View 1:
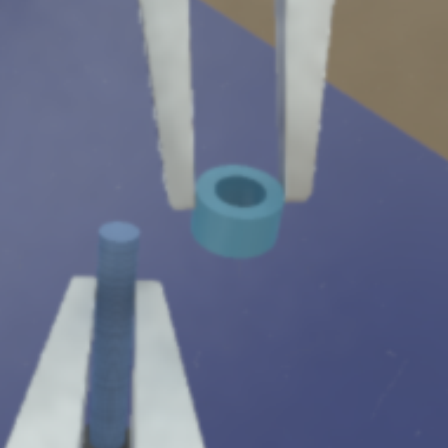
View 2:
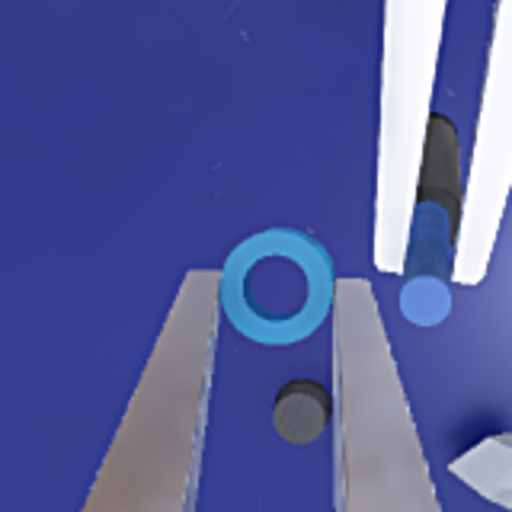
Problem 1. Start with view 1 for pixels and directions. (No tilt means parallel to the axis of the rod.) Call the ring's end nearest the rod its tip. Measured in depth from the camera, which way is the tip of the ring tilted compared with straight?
Away from the camera
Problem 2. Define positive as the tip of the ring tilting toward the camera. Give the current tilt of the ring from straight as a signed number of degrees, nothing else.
-11
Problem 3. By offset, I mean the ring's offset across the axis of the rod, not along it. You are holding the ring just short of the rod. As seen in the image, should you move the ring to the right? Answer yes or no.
No
